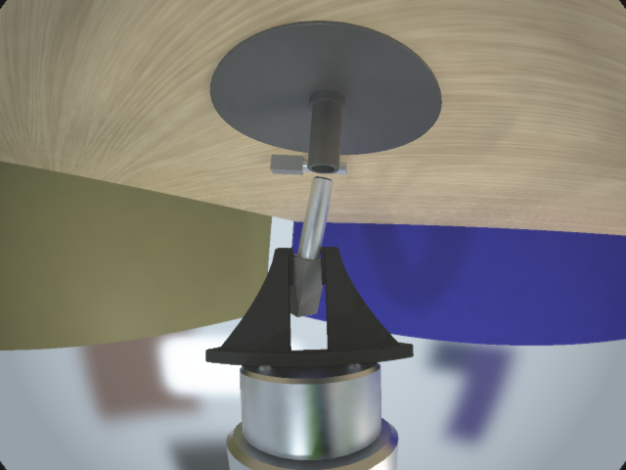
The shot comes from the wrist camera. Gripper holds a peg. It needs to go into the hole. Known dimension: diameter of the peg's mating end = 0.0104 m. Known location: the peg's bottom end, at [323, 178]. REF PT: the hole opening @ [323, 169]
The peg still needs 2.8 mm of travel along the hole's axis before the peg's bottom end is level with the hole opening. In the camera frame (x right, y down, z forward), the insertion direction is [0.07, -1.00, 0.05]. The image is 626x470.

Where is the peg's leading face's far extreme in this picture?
[323, 180]

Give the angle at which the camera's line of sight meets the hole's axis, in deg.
71°

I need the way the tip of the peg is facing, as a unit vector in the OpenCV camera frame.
[0.19, -0.98, -0.06]

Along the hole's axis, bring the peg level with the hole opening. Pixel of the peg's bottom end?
[323, 173]

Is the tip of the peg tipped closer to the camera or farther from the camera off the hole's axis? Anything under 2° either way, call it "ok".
closer

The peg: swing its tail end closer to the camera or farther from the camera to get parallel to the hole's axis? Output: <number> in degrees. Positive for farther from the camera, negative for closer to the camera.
-6

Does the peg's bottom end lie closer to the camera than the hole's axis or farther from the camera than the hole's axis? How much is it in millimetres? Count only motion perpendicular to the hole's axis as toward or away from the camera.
farther, 5.6 mm

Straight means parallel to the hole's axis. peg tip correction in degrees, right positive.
-7

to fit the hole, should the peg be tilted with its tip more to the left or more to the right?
left
